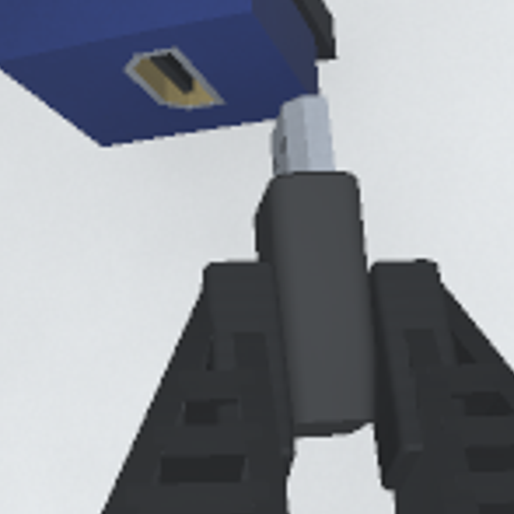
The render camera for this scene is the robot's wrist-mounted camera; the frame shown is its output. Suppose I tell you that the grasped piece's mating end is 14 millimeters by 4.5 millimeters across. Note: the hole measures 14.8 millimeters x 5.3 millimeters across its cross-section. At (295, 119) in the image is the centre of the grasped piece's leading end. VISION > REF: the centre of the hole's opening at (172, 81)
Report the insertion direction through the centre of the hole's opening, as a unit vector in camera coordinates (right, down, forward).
[-0.02, -0.98, 0.18]
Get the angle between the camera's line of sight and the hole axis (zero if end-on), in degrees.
66°
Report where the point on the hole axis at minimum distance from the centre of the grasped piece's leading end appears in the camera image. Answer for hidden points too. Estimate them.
(173, 116)
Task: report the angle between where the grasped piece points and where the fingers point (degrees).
20°
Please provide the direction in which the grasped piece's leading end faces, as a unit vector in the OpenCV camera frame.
[-0.05, -0.98, 0.18]
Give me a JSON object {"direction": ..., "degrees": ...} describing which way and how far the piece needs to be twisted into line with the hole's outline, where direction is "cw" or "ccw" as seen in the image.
{"direction": "ccw", "degrees": 24}
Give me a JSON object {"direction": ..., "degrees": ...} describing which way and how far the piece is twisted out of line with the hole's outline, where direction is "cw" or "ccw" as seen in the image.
{"direction": "cw", "degrees": 24}
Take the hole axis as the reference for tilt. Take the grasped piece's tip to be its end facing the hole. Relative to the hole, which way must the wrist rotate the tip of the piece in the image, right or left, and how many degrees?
Right, 2 degrees
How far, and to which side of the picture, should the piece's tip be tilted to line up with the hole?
2° to the right
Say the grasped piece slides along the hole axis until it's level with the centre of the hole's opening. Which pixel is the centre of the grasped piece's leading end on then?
(293, 85)
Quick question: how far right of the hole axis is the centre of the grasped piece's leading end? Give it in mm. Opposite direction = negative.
13.5
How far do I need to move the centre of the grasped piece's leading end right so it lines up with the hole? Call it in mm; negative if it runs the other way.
-13.5
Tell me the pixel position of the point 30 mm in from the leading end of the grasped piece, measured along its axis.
(319, 384)
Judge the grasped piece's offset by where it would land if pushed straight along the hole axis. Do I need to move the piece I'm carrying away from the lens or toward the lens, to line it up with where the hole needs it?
I need to move it toward the lens.
